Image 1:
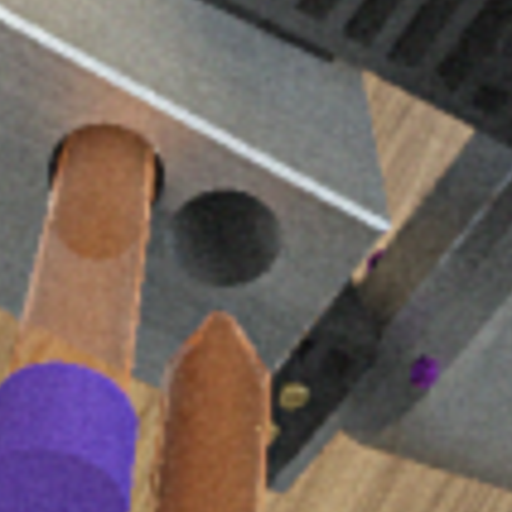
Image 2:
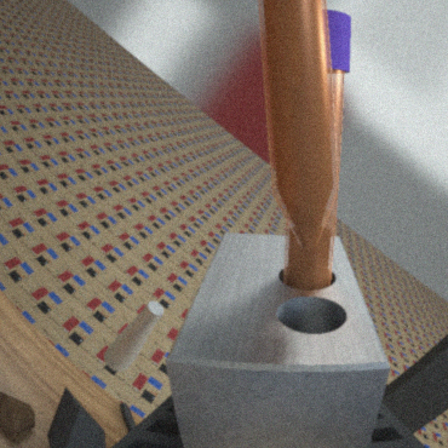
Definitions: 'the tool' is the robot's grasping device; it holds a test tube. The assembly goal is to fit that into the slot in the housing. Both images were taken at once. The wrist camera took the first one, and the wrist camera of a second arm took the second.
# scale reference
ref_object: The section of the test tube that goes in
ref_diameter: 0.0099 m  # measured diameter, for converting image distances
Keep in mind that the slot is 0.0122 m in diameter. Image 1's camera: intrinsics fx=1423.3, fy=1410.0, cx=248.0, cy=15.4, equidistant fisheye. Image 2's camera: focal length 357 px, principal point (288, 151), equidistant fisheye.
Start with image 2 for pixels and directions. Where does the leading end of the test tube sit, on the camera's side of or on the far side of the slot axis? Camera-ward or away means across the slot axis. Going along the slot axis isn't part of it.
camera's side
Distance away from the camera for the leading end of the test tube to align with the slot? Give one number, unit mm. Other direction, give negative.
1
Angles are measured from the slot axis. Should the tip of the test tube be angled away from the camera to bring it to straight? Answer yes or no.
no
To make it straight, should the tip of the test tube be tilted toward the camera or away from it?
The tip should be tilted 2° toward the camera.
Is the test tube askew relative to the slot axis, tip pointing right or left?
right
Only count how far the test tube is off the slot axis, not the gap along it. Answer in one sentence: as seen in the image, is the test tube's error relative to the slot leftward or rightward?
Its error is leftward.
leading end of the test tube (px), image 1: (220, 320)
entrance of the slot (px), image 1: (224, 239)
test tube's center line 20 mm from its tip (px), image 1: (209, 464)
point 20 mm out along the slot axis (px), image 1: (222, 346)
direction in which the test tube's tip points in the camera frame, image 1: [0.04, -0.47, 0.88]
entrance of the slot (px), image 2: (312, 313)
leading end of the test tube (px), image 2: (308, 245)
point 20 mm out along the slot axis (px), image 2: (319, 204)
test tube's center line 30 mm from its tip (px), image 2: (295, 49)
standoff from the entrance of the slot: 13 mm
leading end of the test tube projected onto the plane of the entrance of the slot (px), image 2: (304, 315)
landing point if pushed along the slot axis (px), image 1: (222, 251)
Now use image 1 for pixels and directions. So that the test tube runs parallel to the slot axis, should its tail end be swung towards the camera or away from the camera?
towards
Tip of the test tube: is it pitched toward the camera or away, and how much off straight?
Toward, 6°
